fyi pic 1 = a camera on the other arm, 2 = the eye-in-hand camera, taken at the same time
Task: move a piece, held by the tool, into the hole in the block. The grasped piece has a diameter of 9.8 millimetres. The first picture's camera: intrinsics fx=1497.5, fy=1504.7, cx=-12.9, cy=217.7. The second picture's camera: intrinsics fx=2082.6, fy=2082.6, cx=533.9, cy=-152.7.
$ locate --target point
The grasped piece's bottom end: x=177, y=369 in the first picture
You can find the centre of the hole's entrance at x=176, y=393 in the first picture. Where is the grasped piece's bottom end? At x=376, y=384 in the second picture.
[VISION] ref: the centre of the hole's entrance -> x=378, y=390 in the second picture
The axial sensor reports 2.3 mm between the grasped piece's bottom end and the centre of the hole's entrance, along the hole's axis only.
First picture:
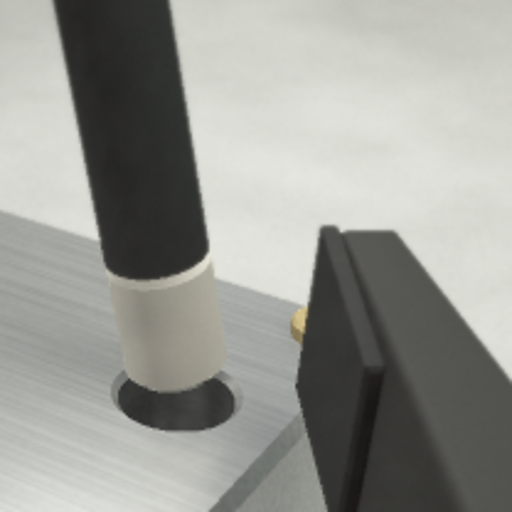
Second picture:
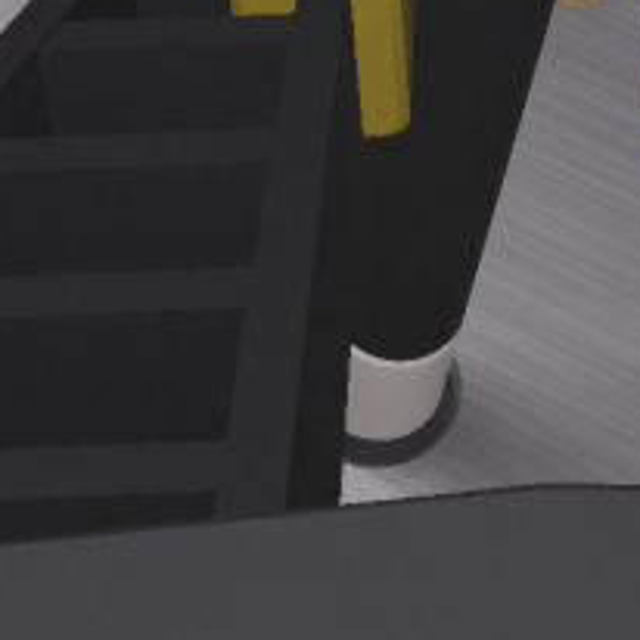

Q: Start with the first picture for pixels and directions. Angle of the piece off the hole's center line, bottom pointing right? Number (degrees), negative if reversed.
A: 11.0

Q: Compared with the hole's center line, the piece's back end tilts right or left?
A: left

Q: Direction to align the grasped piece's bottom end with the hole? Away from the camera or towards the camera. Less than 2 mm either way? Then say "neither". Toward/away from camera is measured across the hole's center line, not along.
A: neither
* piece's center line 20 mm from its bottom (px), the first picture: x=143, y=181
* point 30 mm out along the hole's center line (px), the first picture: x=191, y=101
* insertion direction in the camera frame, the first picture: [0.02, 0.89, 0.46]
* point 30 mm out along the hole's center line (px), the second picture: x=342, y=166
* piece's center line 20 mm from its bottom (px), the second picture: x=410, y=242
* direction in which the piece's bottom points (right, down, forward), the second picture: [-0.17, 0.66, 0.73]
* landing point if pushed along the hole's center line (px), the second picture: x=378, y=399
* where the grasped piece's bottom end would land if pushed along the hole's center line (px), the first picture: x=176, y=389

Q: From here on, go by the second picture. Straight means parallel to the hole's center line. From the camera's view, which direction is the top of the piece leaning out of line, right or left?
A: Right

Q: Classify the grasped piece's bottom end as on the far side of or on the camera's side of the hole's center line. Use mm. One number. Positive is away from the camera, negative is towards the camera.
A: -0.8
